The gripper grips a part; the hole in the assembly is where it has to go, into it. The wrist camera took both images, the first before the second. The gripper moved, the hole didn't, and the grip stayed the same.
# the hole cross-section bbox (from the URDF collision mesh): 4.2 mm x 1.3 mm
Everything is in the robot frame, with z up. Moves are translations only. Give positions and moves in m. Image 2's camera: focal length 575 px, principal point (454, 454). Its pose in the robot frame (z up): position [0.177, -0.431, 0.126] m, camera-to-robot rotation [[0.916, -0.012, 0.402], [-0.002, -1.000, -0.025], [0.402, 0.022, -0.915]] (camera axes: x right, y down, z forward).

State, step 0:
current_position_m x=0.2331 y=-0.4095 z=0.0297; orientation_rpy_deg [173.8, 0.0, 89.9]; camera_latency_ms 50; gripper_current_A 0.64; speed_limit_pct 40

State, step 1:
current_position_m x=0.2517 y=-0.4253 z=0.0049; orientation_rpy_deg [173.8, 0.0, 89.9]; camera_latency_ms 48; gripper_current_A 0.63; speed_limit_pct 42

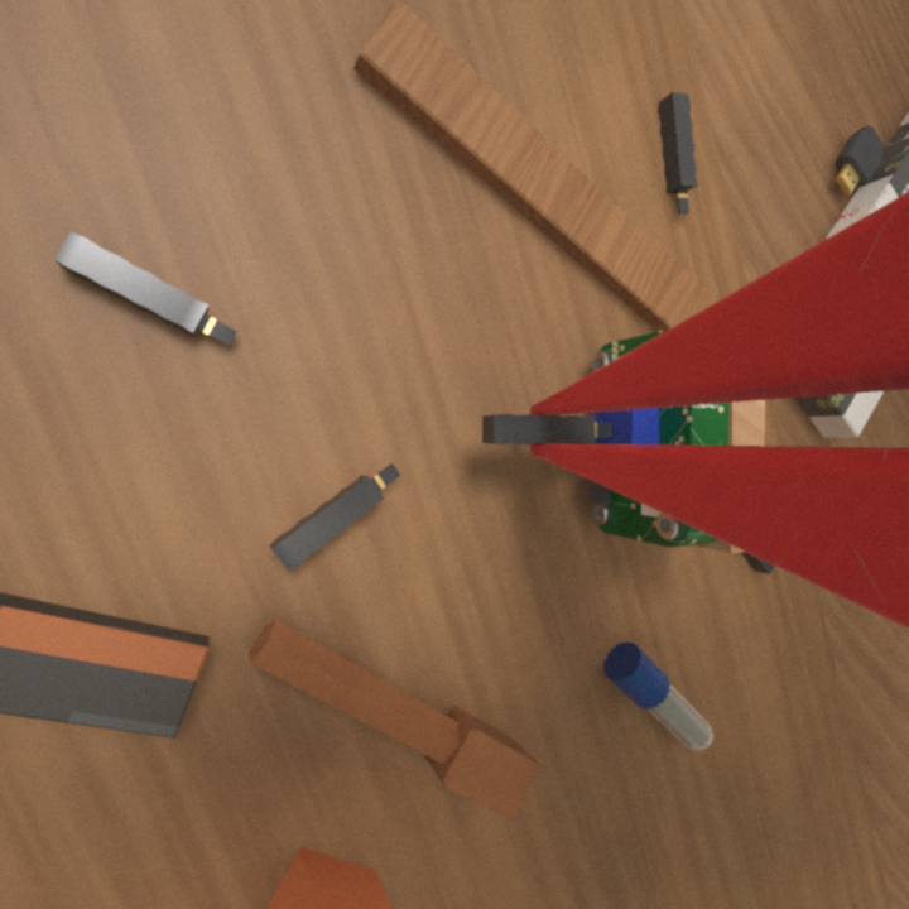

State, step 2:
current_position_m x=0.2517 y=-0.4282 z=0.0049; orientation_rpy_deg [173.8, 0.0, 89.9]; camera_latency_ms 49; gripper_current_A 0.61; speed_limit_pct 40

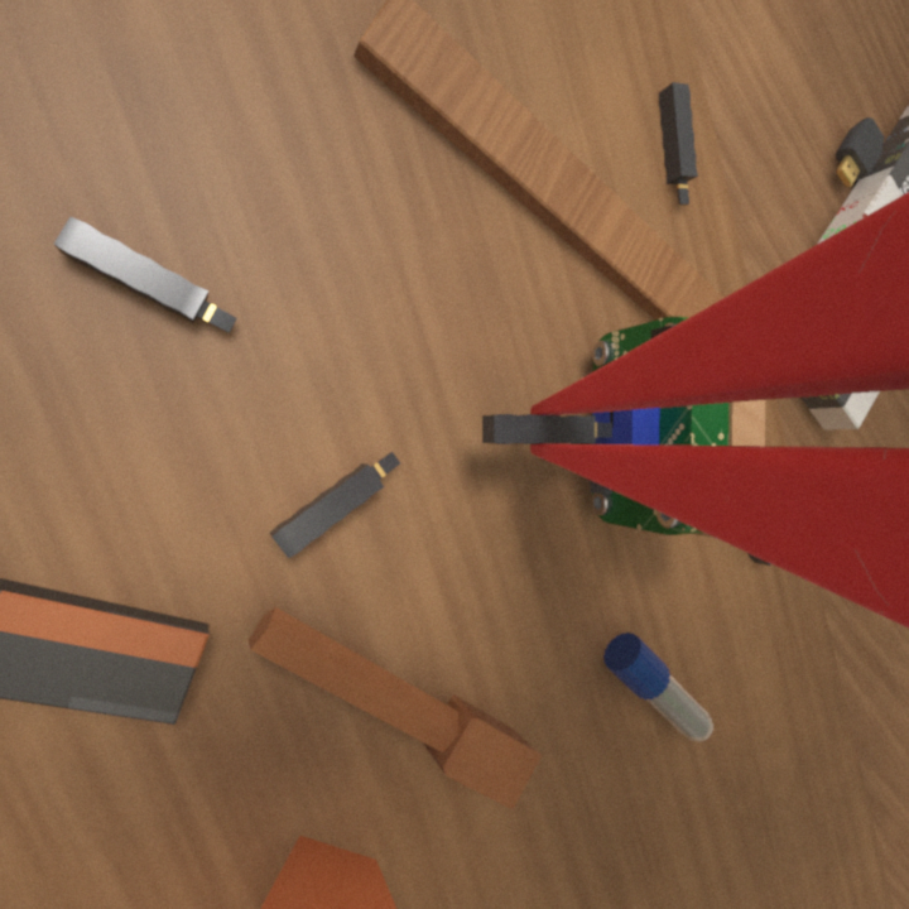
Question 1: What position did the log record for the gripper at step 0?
x=0.2331 y=-0.4095 z=0.0297
